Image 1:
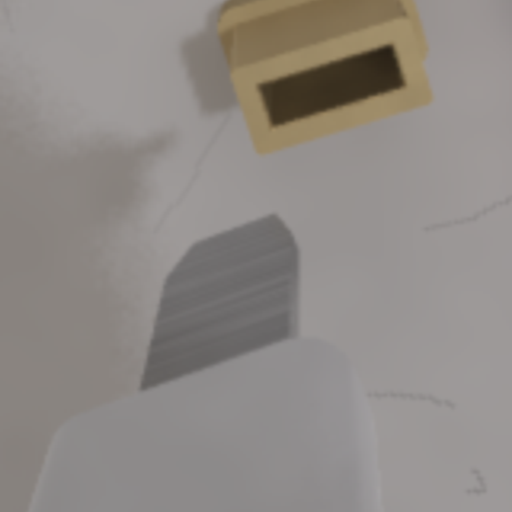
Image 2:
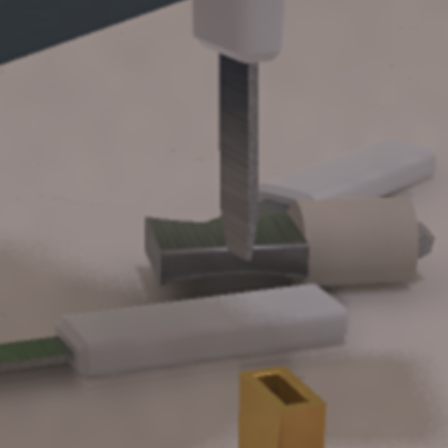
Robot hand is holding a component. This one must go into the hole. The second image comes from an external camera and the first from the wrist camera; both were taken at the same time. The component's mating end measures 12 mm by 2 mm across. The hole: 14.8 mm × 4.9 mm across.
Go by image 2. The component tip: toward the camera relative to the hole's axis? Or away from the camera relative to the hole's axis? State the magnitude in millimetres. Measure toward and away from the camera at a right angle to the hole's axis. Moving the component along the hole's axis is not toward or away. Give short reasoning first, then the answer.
Image 2: tip at [238, 254], hole at [282, 387]
Image 1: tip at [236, 232], hole at [332, 86]
Let g be the gap along the axis, d the offset away from image 2's camera, and s the offset to the right in image 2
s ≈ -9.0 mm
In image 2 it looks 24.9 mm out along the axis: 0.92 g + 0.4 d + 0.01 s = 24.9
In image 1 it looks -11.3 mm across the axis (right is positive): -0.95 d + 0.3 s = -11.3
Solving: g = 23.2 mm, d = 9.1 mm
=> away, 9.1 mm

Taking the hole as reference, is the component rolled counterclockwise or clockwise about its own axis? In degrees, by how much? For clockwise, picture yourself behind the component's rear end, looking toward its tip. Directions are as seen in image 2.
counterclockwise, 4 deg

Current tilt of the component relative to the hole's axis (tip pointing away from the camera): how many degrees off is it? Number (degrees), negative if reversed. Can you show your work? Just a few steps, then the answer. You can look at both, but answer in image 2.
If it were straight, the component would be seen about 71° from end-on
It's seen about 73° from end-on
Its rear end leans 73 - 71 = 2° away from the camera, so its tip points toward the camera
=> -2

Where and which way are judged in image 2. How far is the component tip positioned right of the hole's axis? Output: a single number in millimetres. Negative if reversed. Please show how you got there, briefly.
Tip at [238, 254], hole at [282, 387]
Gap along the axis ≈ 23.3 mm
Pushed straight in, it lands at [236, 368]
Its miss has a component of 46.2 px left
Scale that way ≈ 5.13 px/mm
Offset = 46.2 / 5.13 = 9.0 mm
=> -9.0

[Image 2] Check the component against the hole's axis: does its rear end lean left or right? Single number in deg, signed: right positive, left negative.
-1

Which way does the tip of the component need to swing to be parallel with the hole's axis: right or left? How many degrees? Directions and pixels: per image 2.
left, 1 deg

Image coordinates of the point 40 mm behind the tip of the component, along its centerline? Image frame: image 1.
[209, 447]

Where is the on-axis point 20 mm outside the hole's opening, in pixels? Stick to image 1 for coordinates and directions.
[342, 139]

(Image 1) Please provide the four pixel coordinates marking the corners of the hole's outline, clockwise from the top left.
[259, 86], [392, 45], [405, 87], [272, 128]

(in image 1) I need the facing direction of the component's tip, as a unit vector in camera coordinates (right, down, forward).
[0.03, -0.21, 0.98]

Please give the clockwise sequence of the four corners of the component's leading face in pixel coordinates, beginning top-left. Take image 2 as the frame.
[226, 249], [231, 248], [251, 260], [246, 260]

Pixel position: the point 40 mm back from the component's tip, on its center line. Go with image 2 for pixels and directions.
[238, 36]

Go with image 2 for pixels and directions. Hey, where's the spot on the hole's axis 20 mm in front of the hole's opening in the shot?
[285, 288]

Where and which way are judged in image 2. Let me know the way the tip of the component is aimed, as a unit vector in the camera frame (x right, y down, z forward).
[-0.01, 0.88, 0.48]

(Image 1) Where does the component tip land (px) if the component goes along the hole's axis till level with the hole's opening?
[239, 158]

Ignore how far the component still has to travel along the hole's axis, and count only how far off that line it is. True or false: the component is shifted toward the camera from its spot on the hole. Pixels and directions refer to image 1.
False

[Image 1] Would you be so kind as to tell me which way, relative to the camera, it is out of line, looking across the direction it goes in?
Away from the camera
